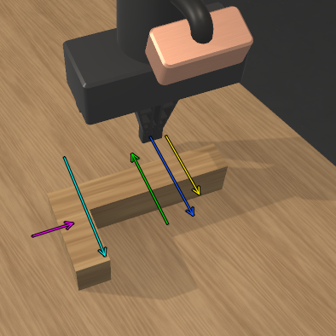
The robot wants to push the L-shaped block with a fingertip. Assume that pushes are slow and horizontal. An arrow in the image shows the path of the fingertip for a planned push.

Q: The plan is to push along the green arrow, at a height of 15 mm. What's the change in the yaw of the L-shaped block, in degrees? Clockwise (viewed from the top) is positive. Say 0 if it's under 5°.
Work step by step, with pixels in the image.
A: The push goes from (167, 223) to (132, 153).
In the image, it goes mostly up.
The center of mass is at (125, 204).
The push's line passes right of the center of mass.
Pushing up, right of the center of mass, turns it counterclockwise.
Answer: -40
